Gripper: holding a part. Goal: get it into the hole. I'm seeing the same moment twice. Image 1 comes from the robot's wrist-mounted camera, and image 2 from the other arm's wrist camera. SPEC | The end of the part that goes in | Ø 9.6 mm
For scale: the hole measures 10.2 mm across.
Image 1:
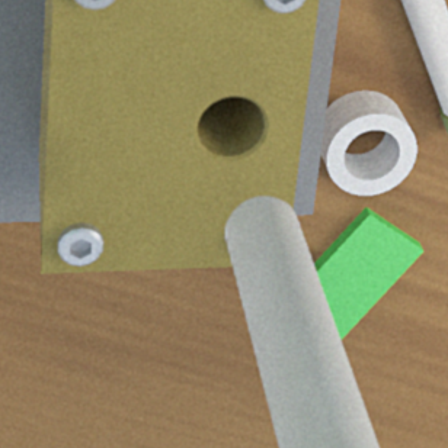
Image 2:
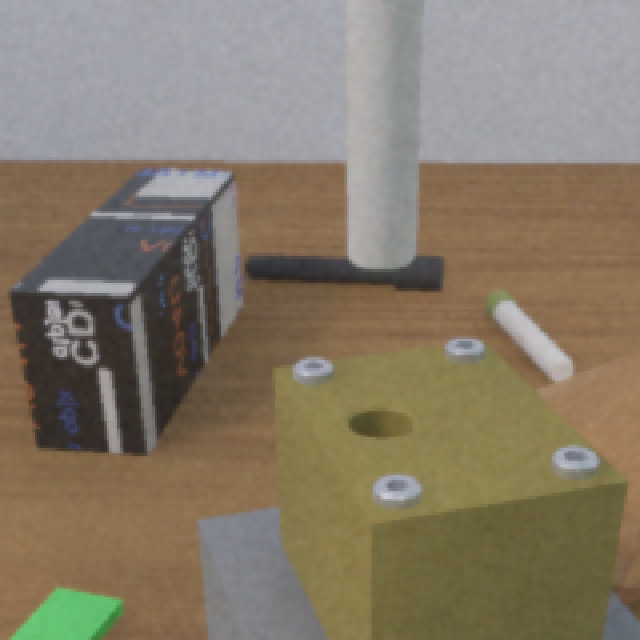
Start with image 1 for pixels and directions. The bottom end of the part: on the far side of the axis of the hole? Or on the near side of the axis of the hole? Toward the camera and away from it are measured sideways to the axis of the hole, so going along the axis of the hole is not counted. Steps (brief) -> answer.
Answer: Image 1: leading end at (260, 224), hole at (231, 128)
Image 2: leading end at (381, 259), hole at (381, 421)
Let g be the gap along the axis, d the offset away from image 1's camera, and s the offset to the right in image 1
s ≈ -0.1 mm
In image 1 it looks 13.1 mm out along the axis: 0.51 g + 0.86 d = 13.1
In image 2 it looks 22.4 mm out along the axis: 0.9 g + 0.34 d - 0.28 s = 22.4
Solving: g = 24.6 mm, d = 0.6 mm
=> Far side

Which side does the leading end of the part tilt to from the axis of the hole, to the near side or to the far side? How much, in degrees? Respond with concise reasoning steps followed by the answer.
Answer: If it were straight, the part would be seen about 35° from end-on
It's seen about 35° from end-on
Its rear end leans 35 - 35 = 0°
=> 0°
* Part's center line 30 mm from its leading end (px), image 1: (307, 377)
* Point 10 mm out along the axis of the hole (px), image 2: (382, 359)
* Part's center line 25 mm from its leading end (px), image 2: (384, 64)
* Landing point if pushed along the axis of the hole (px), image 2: (379, 419)
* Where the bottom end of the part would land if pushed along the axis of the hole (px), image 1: (232, 132)
